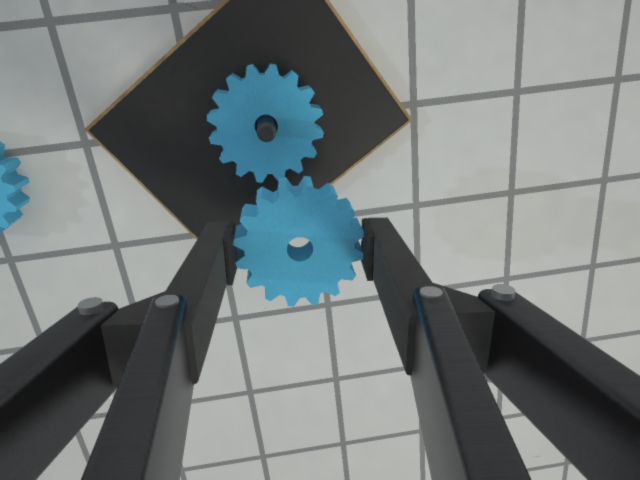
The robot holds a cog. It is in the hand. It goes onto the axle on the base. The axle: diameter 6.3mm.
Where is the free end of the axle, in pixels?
(266, 133)
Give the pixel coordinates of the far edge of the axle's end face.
(267, 139)
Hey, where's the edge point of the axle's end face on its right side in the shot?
(273, 132)
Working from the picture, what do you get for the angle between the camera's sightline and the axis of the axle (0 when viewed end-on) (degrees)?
10
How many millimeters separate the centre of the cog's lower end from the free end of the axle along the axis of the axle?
Unclear from nearly end-on: about 0 to 14 mm. A look from the side would help.
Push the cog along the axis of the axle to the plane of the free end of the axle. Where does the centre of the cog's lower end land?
(296, 224)
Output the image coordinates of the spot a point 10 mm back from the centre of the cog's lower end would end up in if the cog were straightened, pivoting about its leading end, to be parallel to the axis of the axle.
(300, 247)
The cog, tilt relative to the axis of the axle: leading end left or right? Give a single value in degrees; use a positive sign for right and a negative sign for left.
1
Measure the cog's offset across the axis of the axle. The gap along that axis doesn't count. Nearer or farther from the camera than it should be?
farther
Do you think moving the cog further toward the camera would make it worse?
No
